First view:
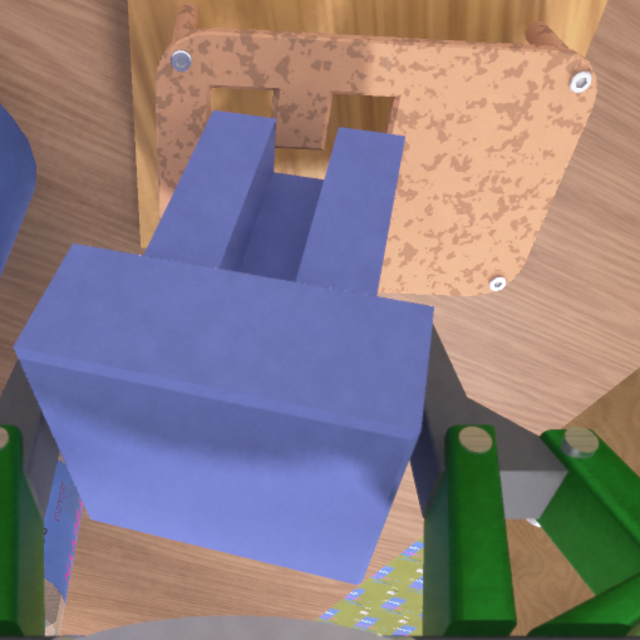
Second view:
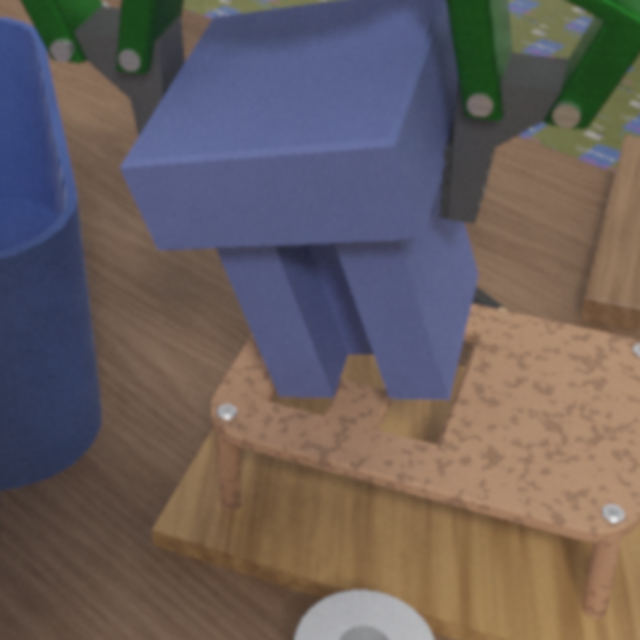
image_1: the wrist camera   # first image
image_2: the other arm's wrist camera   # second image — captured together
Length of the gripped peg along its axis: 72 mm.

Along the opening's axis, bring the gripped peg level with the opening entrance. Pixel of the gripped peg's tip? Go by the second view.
(380, 366)
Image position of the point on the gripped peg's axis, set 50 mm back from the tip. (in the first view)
(247, 377)
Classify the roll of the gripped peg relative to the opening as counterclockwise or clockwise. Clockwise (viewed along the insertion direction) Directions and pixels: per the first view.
Counterclockwise
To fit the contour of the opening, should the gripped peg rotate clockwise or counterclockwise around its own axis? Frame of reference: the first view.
Clockwise
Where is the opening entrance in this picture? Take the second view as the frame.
(375, 364)
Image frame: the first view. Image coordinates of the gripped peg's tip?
(302, 197)
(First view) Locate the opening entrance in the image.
(293, 177)
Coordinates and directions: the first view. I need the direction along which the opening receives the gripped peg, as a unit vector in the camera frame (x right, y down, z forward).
[0.00, -0.70, 0.71]
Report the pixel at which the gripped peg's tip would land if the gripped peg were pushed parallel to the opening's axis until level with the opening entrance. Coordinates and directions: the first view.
(299, 177)
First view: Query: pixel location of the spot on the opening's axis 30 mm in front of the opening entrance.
(303, 255)
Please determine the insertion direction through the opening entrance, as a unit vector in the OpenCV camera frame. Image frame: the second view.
[0.03, 0.85, 0.52]
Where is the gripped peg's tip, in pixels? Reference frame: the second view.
(382, 337)
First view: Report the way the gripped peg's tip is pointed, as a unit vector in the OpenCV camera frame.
[0.25, -0.77, 0.58]
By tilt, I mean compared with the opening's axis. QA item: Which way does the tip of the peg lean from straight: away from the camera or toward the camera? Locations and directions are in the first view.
The tip leans 6° toward the camera.
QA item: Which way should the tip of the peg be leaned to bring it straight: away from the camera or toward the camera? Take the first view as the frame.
The tip should be leaned 6° away from the camera.
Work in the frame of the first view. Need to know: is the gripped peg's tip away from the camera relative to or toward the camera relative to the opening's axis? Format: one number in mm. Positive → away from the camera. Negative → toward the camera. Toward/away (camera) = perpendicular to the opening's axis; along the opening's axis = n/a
+0.3
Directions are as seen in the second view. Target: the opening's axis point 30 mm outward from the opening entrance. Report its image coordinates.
(379, 257)
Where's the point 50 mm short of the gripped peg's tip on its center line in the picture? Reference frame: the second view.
(321, 161)
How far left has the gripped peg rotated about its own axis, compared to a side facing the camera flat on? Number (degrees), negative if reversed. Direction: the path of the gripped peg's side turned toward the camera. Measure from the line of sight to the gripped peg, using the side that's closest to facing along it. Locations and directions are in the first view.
+10
